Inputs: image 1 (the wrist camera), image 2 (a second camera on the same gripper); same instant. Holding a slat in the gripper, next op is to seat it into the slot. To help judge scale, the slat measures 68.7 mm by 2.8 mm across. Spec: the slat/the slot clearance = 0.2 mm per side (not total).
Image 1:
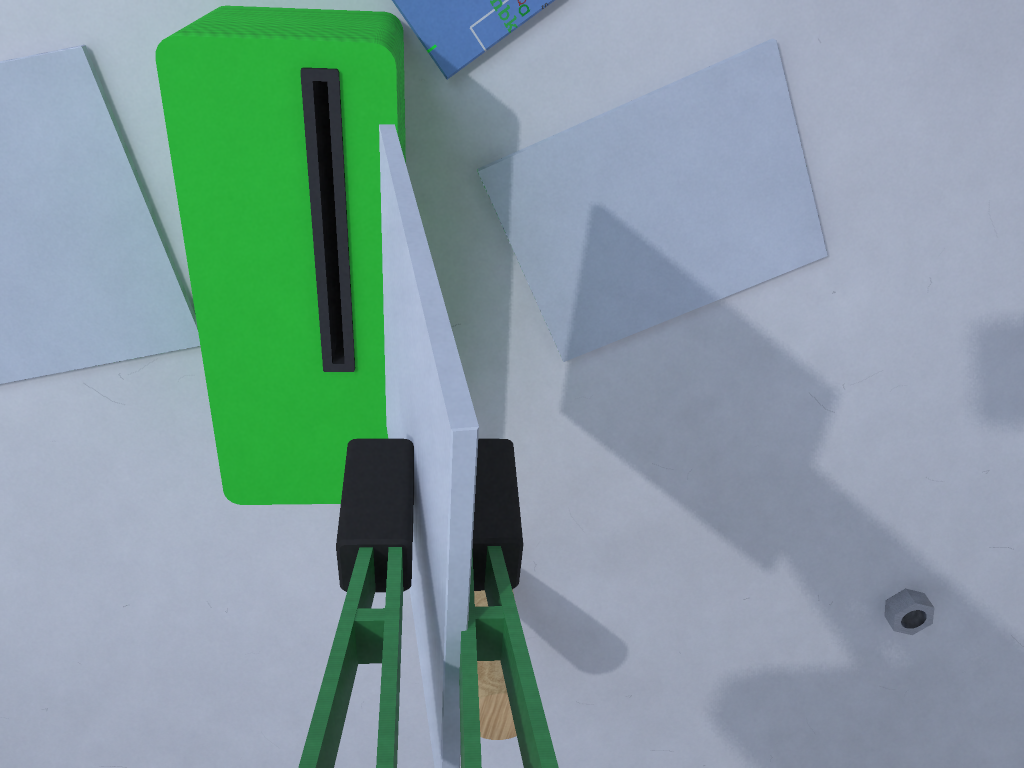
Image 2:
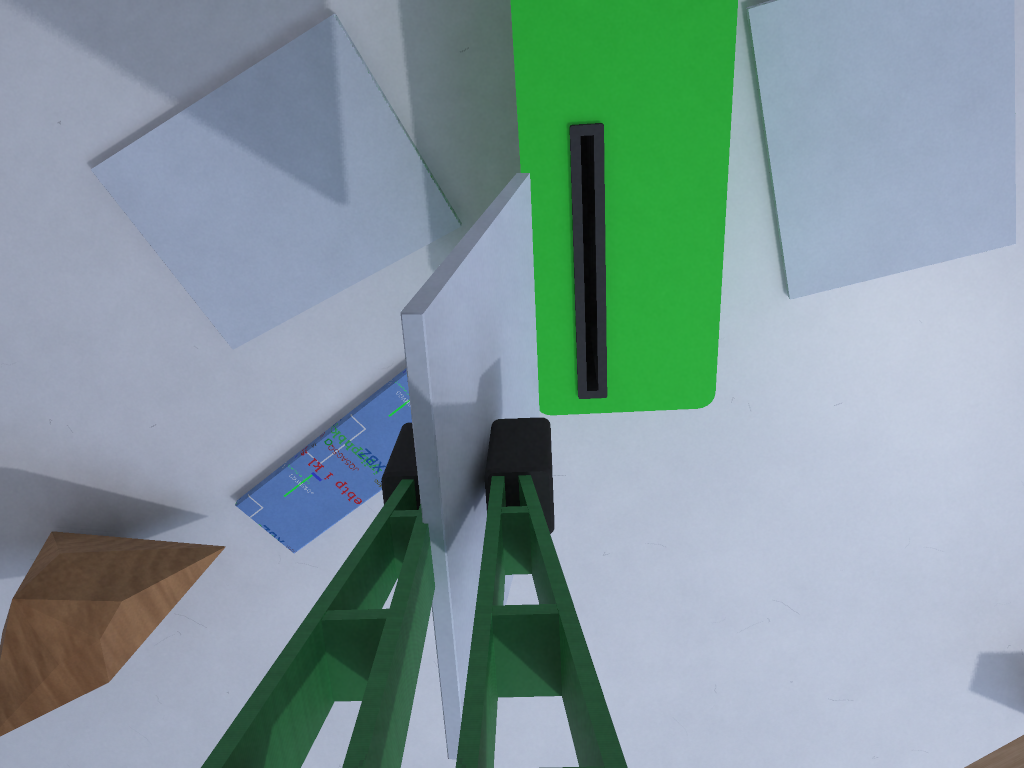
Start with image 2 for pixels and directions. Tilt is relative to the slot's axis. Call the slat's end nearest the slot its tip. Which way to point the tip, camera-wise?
Toward the camera.
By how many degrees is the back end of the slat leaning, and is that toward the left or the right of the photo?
7°, toward the left.
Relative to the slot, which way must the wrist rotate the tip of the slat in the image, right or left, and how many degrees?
Left, 7 degrees
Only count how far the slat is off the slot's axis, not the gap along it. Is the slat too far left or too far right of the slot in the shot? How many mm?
Left, 15.3 mm
